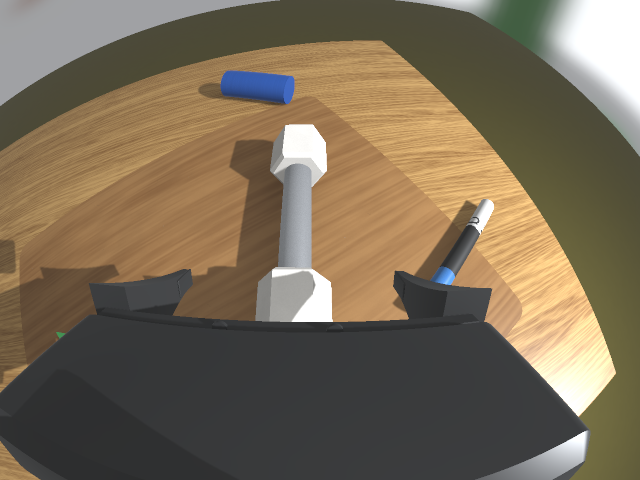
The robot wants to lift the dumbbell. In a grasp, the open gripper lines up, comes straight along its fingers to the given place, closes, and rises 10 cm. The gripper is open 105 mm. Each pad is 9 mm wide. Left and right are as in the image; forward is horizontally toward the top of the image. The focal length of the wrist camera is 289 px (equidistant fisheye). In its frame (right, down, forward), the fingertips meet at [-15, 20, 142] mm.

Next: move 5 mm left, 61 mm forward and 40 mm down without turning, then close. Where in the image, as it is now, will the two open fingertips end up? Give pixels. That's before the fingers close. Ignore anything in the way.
[221, 221] and [363, 222]

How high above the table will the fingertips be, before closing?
37 mm

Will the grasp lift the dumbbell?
No.

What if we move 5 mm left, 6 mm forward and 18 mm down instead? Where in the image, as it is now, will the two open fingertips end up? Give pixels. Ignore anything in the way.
[197, 279] and [376, 281]

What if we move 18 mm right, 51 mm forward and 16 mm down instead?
[243, 214] and [404, 215]
